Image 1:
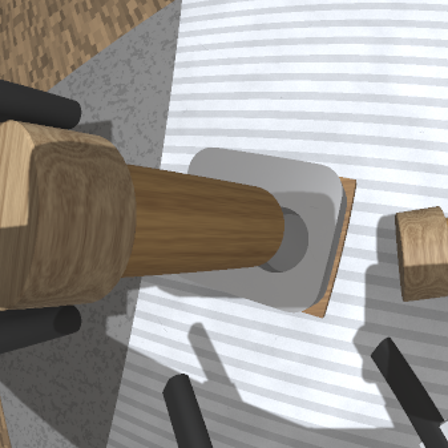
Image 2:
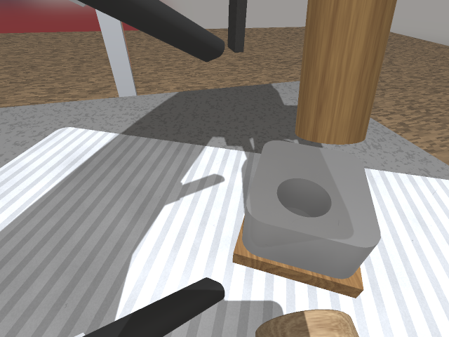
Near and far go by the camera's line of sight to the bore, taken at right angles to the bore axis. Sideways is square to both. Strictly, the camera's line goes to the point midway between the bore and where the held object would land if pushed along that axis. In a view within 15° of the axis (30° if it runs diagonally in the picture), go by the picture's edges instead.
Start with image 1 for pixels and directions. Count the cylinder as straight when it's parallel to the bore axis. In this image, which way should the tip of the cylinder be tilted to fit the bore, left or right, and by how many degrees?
Left, 15 degrees

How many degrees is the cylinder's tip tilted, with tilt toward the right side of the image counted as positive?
15°

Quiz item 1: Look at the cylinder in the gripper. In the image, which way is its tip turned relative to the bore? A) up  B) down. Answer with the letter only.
A

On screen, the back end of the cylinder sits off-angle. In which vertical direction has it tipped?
Down

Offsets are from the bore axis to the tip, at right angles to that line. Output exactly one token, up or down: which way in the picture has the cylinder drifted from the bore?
up

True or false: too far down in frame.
False

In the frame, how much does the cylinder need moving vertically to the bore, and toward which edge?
1.9 mm, toward the bottom edge
